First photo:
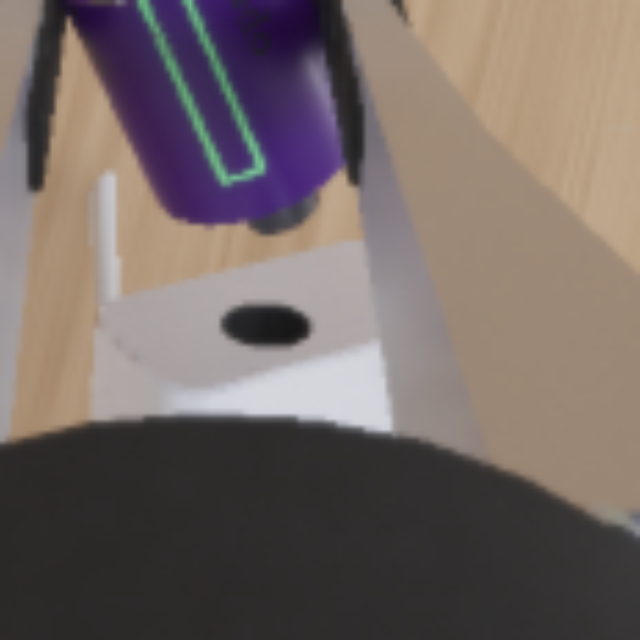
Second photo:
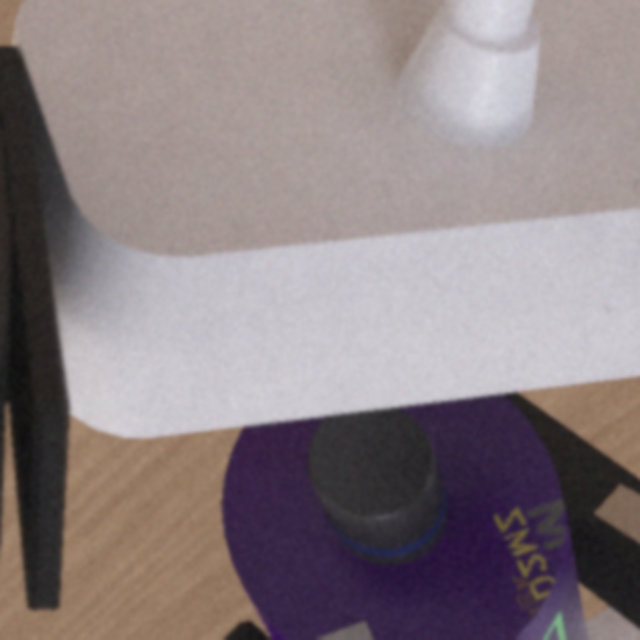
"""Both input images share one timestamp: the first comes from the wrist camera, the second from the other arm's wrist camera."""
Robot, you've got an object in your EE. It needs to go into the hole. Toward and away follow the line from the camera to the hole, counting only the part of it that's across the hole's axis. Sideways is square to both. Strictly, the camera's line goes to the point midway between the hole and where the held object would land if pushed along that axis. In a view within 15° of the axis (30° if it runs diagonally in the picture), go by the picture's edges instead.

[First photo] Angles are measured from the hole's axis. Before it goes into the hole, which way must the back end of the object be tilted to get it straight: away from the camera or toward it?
The back end must be tilted 10° away from the camera.

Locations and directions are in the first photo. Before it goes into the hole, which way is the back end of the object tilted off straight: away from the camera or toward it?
The back end is tilted 10° toward the camera.

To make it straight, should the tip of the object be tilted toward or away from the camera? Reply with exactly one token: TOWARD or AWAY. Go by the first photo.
TOWARD

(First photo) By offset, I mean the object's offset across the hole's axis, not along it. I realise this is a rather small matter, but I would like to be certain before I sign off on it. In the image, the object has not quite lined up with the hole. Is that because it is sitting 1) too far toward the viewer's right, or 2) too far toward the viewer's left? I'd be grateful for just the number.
1

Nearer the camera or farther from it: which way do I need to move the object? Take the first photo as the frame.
Farther from it.

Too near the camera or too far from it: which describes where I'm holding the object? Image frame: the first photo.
Too near the camera.

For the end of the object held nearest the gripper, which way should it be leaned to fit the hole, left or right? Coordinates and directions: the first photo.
right

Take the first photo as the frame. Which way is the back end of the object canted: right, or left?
It's canted left.
